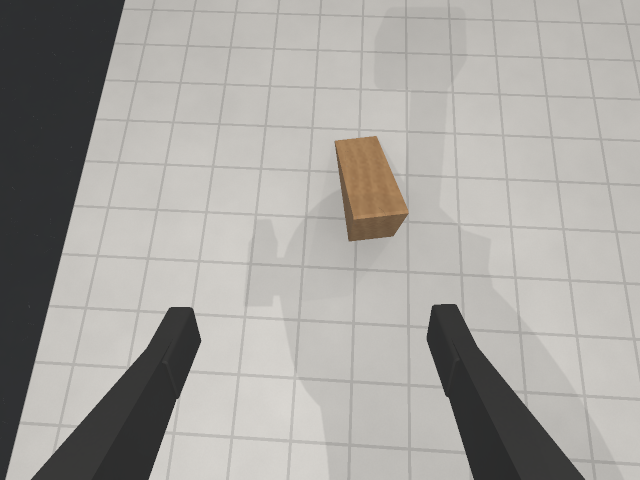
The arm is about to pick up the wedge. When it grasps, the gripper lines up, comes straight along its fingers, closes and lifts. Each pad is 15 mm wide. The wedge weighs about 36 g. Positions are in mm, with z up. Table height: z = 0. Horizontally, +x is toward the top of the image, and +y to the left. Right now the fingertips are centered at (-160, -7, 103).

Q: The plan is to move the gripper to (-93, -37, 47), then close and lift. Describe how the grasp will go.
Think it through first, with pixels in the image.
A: Open fingertips: (296, 206) and (446, 204)
Their height above the table: 47 mm
Way in: clear.
The fingers overlap it by 6 mm from their tips.
Width at the pads: 30 mm
Once gripped, the pads press on it head-on.
Weight: about 36 g
Center of mass: (367, 193)
The pads can hold that.
Answer: It's held firmly, and lifts cleanly.
